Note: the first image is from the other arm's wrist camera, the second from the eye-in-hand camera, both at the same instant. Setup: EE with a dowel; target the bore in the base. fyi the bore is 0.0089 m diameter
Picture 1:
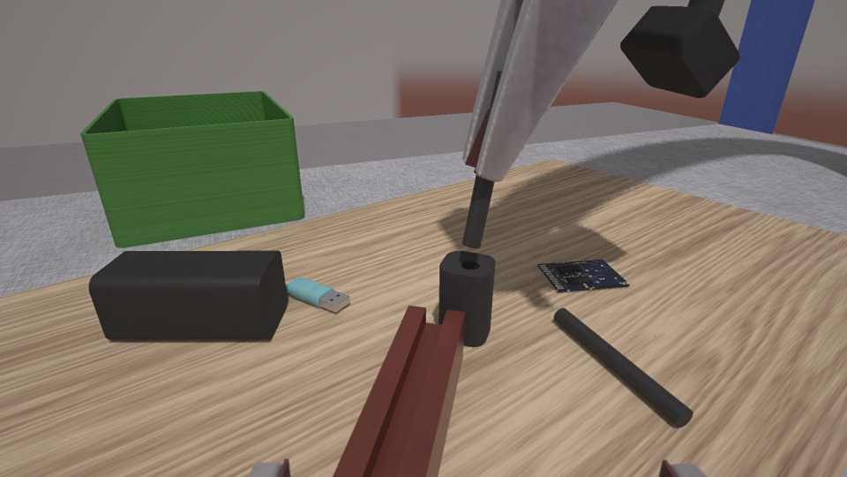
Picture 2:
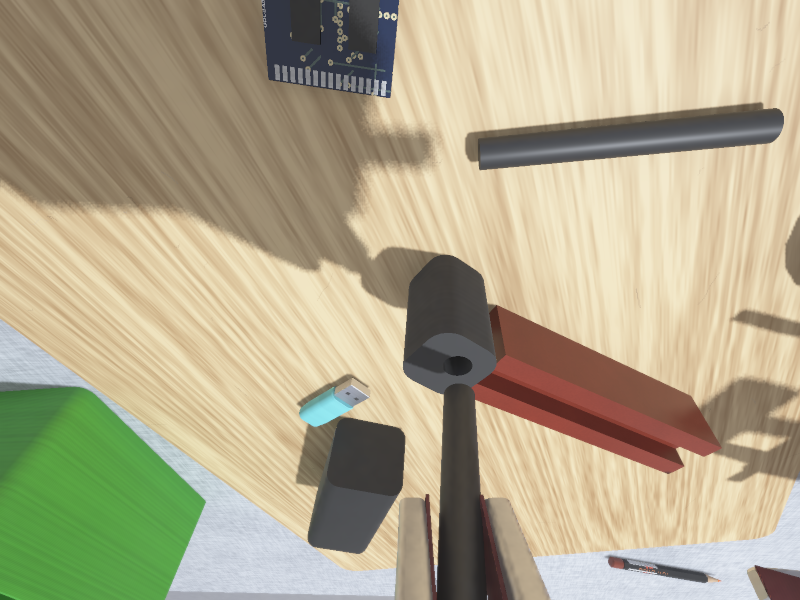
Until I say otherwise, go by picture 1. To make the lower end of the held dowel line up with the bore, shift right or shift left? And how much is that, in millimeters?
0.0 mm

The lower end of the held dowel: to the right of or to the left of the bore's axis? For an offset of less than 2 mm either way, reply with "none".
none

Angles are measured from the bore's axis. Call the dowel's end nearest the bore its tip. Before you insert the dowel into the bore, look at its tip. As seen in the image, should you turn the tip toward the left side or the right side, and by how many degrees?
The right side, 9 degrees

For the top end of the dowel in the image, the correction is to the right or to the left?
left

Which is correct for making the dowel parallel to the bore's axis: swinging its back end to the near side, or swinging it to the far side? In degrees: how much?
Near side, 7°

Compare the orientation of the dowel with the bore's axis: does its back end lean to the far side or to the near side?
Far side
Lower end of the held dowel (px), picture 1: (471, 245)
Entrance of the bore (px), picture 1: (470, 265)
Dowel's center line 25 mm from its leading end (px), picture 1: (482, 192)
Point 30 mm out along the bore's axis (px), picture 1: (473, 205)
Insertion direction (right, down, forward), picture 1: [0.00, 0.91, 0.42]
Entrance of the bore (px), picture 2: (457, 366)
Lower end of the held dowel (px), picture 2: (459, 395)
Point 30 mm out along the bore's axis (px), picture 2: (463, 460)
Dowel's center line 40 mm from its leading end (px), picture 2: (460, 537)
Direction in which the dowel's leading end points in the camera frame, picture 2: [0.10, -0.49, 0.87]
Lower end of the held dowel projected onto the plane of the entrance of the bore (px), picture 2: (457, 366)
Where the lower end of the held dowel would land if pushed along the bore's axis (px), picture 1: (470, 265)
